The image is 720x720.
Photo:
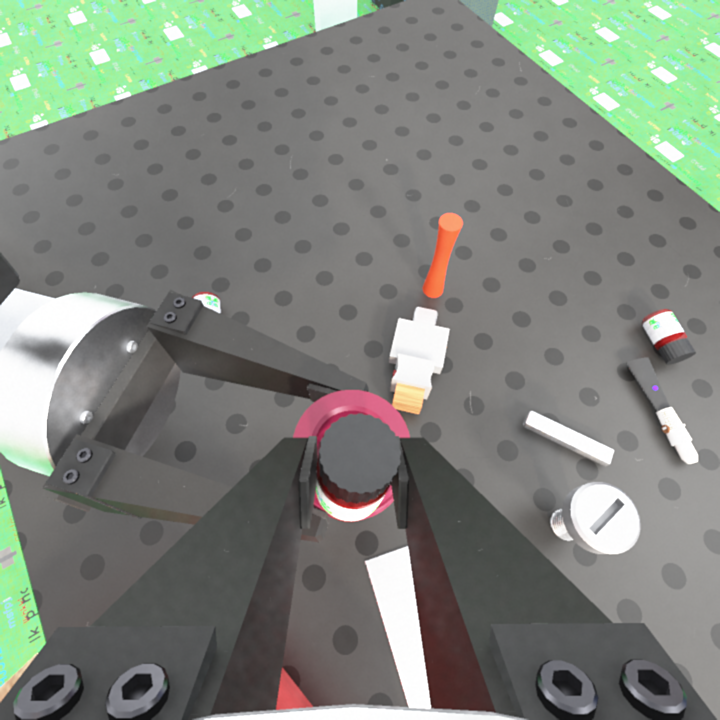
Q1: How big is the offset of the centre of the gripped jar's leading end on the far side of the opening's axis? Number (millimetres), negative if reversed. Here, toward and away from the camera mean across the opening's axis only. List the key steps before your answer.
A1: Leading end at (348,488), opening at (351,443)
Gap along the axis ≈ 8.5 mm
Pushed straight in, it lands at (348,493)
Its miss has a component of 50.2 px to the near side
Scale that way ≈ 2.84 px/mm
Offset = 50.2 / 2.84 = 17.7 mm
Final answer: -17.7

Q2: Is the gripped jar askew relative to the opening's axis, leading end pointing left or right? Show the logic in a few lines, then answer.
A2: Leading end at (348,488)
30 mm back along its center line: (357,462)
If it were straight, that would be at (350,462)
The difference has a component of 6.6 px right
At about 3.78 px/mm, that's 6.6 / 3.78 = 1.7 mm
Its rear end leans asin(1.7 / 30) = 3° that way, so its leading end points left
Final answer: Left
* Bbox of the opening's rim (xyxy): [314, 409, 388, 480]
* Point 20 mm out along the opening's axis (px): (353,423)
